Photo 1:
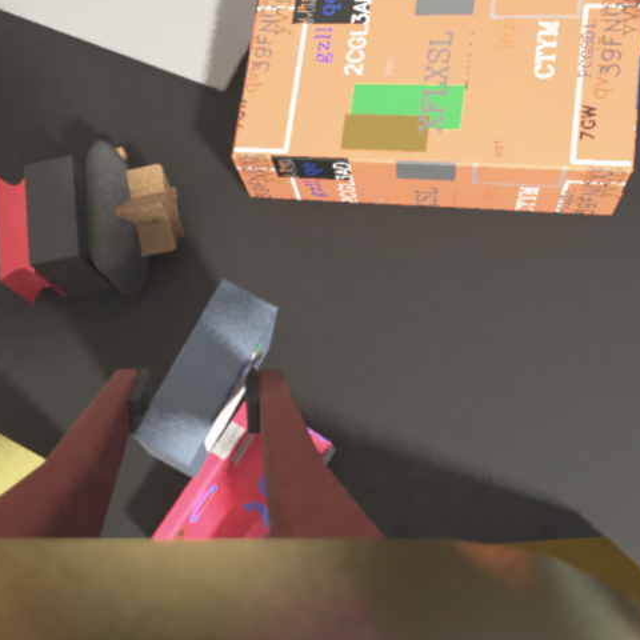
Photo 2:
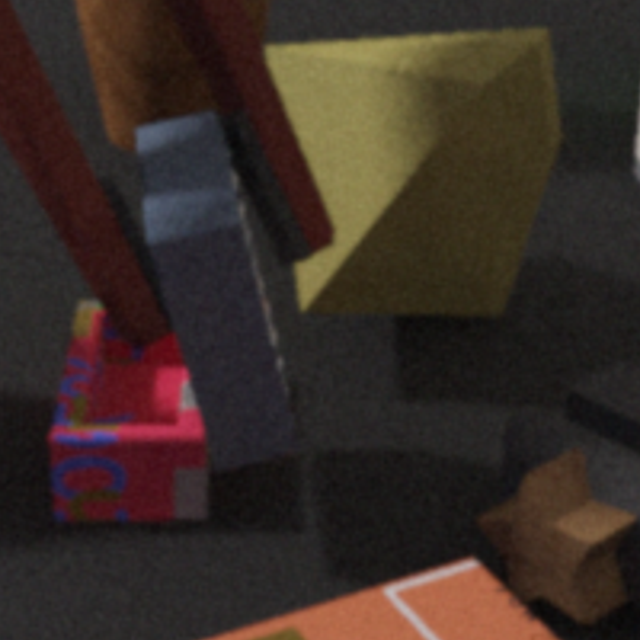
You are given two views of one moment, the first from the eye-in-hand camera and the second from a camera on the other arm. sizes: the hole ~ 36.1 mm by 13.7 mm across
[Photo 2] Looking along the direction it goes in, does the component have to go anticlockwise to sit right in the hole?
No
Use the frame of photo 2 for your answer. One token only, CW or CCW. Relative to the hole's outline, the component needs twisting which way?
CW
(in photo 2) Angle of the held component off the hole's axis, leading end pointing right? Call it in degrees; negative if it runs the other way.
13
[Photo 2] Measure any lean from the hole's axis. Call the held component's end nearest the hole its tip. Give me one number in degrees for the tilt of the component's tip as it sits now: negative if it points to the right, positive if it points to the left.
-13°
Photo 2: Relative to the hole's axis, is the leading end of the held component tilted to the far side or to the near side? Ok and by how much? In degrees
5° to the far side
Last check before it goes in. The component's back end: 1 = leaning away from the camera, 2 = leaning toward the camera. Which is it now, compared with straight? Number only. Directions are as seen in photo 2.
2
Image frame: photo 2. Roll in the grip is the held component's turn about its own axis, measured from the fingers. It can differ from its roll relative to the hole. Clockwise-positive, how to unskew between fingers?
-29°
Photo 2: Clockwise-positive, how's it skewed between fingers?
+29°
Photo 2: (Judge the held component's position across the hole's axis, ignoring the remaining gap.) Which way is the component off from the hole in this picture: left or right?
right
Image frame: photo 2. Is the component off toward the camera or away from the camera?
toward the camera
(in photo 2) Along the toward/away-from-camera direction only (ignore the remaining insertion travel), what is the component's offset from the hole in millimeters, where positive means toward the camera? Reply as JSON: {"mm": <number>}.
{"mm": 15}
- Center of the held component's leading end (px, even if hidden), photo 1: (209, 401)
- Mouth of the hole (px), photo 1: (234, 496)
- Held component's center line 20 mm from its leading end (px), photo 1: (208, 386)
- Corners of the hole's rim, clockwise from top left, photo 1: (254, 413), (304, 446), (213, 582), (165, 546)
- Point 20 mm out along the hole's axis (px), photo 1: (212, 487)
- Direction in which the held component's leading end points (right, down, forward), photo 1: [0.00, 0.17, 0.99]
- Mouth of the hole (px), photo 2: (137, 363)
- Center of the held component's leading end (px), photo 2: (246, 396)
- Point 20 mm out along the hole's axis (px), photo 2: (133, 243)
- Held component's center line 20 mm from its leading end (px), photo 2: (214, 280)
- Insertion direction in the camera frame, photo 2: [-0.05, 0.87, 0.48]
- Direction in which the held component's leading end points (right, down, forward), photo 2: [0.15, 0.81, 0.57]
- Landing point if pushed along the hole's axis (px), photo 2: (246, 411)
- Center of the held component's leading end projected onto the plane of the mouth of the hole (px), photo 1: (212, 403)
